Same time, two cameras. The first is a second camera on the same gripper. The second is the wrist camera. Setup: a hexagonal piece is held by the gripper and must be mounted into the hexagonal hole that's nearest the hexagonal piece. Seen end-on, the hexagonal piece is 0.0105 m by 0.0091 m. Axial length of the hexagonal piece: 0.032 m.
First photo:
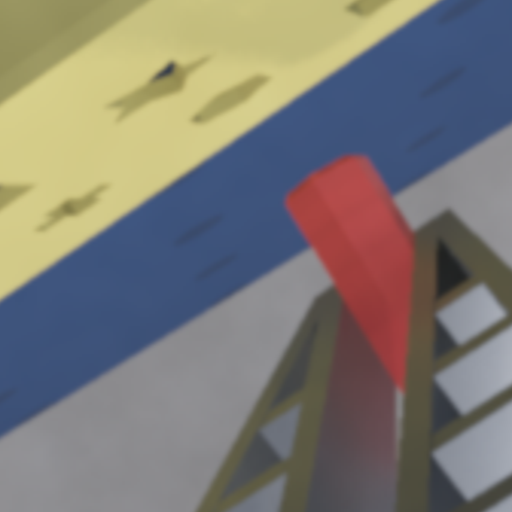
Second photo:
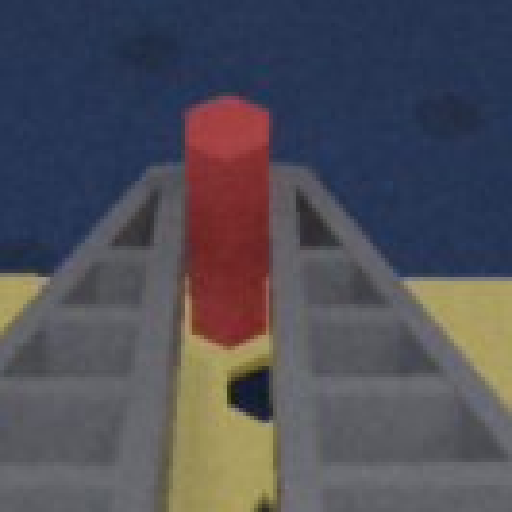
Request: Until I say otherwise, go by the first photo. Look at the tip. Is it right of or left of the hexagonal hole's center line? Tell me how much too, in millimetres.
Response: right, 4 mm
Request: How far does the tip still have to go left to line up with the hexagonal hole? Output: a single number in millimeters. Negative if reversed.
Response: 4
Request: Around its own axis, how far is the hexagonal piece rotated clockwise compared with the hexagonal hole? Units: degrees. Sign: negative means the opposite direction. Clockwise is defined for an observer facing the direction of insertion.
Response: -1
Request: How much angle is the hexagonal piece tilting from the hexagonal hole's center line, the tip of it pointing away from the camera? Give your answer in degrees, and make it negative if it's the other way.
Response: 0
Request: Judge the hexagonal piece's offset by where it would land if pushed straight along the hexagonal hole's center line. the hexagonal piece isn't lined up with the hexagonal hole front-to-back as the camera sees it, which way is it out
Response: forward, toward the camera
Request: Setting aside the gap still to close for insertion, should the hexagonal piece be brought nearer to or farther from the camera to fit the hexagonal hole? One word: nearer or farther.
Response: farther
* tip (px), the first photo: [322, 174]
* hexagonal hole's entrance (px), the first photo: [230, 99]
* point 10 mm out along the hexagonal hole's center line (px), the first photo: [277, 175]
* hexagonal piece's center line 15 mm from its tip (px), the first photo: [396, 293]
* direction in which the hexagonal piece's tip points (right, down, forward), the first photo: [-0.53, -0.83, 0.18]
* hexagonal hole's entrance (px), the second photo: [264, 388]
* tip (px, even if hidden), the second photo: [229, 319]
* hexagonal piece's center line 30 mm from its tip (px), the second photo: [227, 133]
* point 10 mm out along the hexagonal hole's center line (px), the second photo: [265, 334]
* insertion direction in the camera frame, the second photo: [0.00, 0.80, 0.60]
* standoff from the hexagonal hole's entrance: 13 mm
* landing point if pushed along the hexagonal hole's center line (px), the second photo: [230, 388]
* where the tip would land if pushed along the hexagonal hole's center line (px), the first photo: [262, 77]
